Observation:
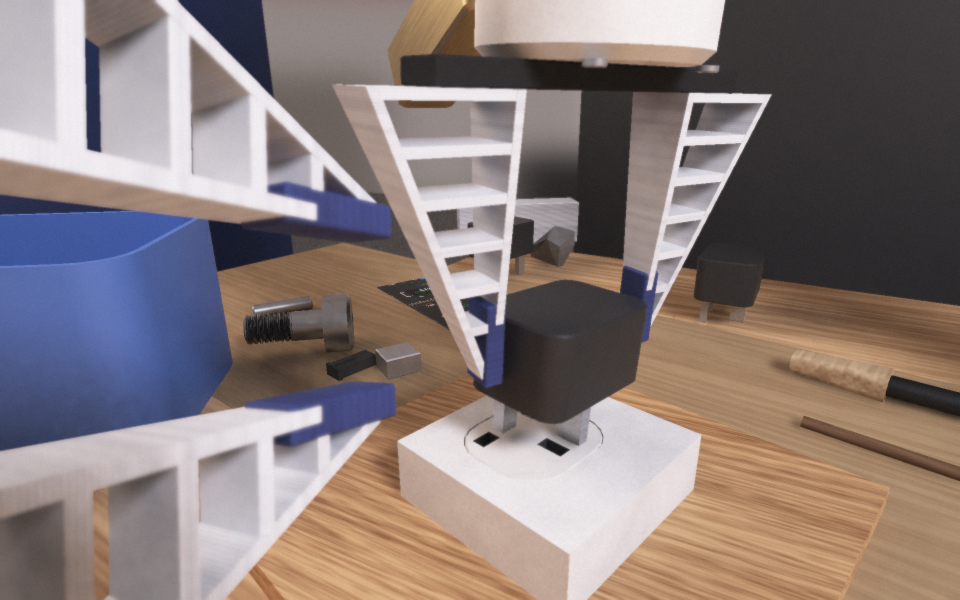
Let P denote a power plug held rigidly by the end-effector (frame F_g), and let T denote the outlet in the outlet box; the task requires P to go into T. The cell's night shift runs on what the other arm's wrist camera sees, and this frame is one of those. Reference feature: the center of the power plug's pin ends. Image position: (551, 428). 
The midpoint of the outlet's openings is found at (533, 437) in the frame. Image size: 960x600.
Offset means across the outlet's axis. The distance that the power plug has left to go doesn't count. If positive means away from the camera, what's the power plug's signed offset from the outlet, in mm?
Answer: +2.9 mm

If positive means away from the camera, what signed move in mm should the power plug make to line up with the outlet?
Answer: -2.9 mm

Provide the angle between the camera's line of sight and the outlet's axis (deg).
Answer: 57 degrees

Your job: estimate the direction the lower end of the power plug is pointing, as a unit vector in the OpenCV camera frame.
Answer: [-0.06, 0.95, 0.32]

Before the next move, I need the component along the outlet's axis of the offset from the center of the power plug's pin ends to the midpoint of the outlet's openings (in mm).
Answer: 1.4 mm

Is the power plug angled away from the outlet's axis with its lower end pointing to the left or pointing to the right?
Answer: left

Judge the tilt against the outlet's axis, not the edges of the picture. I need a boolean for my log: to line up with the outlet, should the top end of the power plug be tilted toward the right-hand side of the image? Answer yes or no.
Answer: no
